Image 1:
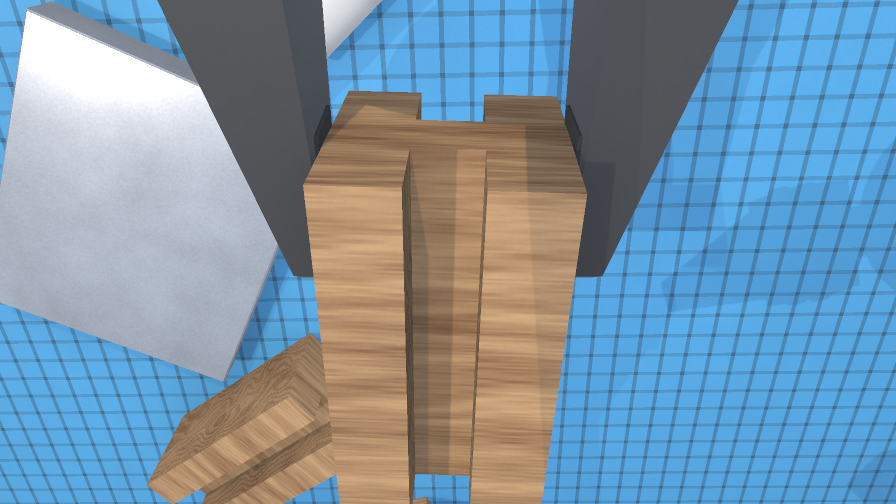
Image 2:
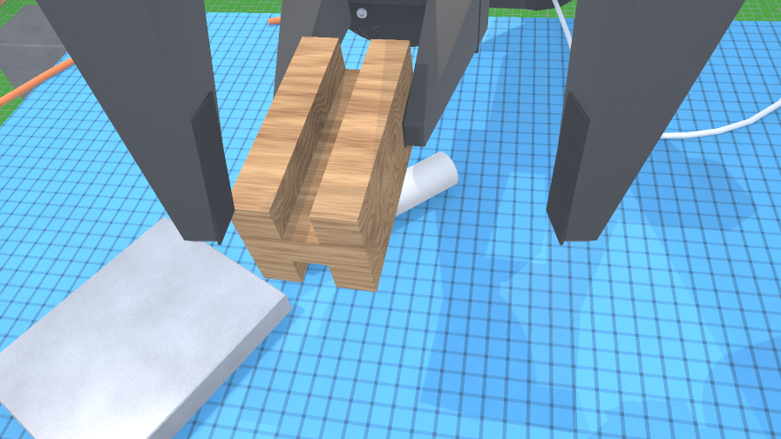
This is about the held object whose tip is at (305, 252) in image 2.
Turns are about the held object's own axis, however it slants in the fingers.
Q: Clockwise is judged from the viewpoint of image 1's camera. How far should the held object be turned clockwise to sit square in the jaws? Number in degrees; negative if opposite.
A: -2
